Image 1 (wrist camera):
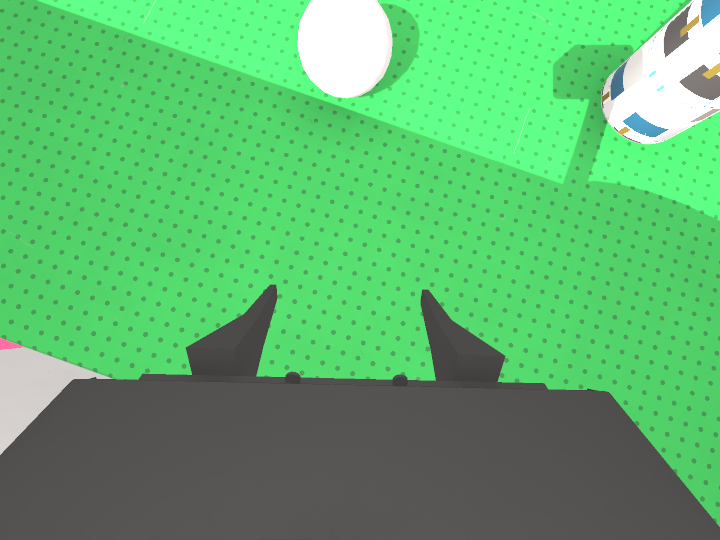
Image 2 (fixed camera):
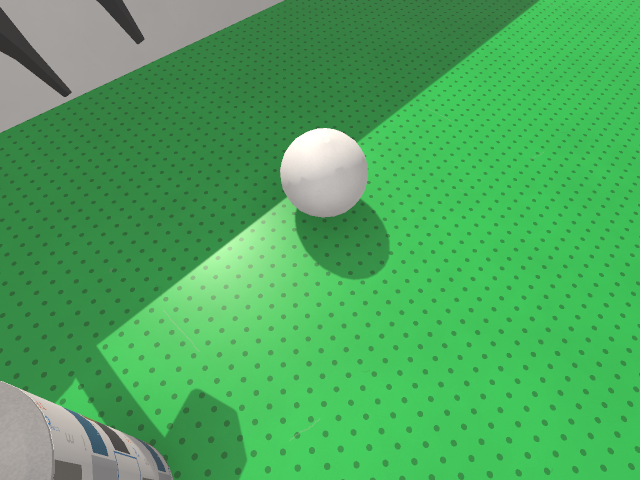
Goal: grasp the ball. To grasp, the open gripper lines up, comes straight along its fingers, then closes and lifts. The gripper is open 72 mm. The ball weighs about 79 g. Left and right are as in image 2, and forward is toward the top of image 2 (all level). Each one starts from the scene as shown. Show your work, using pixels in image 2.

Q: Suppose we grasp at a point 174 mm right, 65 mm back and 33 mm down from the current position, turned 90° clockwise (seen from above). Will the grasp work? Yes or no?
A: Open fingertips: (301, 152) and (396, 185)
Their height above the table: 40 mm
Way in: a finger hits the ball at (308, 132).
Answer: No

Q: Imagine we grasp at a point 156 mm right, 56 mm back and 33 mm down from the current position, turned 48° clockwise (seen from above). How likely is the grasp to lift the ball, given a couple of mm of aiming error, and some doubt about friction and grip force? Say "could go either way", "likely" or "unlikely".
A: Open fingertips: (273, 169) and (368, 149)
Their height above the table: 40 mm
Way in: clear.
The fingers overlap it by 21 mm from their tips.
Width at the pads: 58 mm
Once gripped, the pads press on it about 15° from head-on.
Weight: about 79 g
Center of mass: (324, 173)
The pads can hold that.
Answer: likely

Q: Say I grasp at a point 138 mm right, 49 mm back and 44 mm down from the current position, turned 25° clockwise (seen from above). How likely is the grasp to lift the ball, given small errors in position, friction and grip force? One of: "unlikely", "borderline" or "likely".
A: Open fingertips: (259, 184) and (334, 142)
Their height above the table: 29 mm
Way in: clear.
The fingers overlap it by 16 mm from their tips.
They meet a corner or a slope.
That's too steep for friction to hold.
Answer: unlikely
